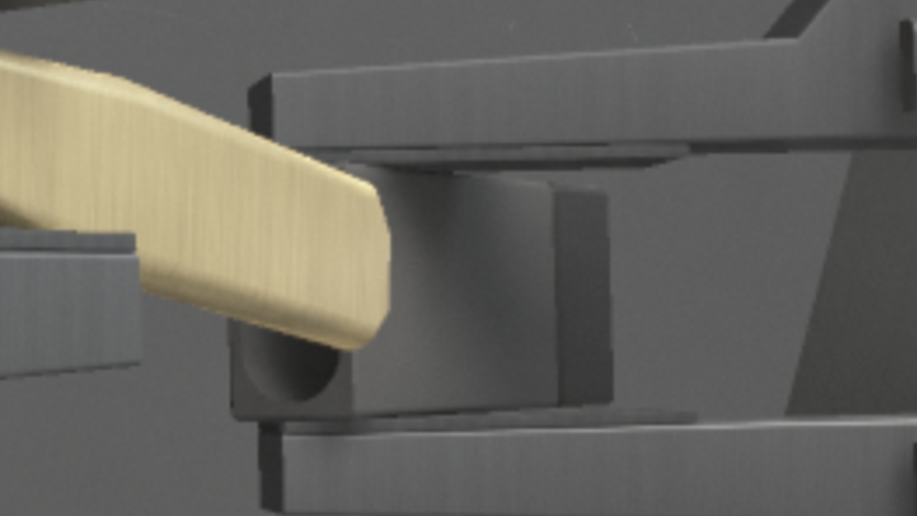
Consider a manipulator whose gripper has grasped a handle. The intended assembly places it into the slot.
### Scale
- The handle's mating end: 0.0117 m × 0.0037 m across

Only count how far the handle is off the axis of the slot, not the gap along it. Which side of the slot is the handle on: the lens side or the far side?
the lens side
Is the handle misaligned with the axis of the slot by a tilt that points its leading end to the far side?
yes
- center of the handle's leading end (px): (374, 272)
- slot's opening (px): (289, 293)
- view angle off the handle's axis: 23 deg
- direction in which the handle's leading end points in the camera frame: [0.45, 0.12, 0.88]
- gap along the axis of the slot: 11.5 mm
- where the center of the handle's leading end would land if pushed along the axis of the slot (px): (447, 275)
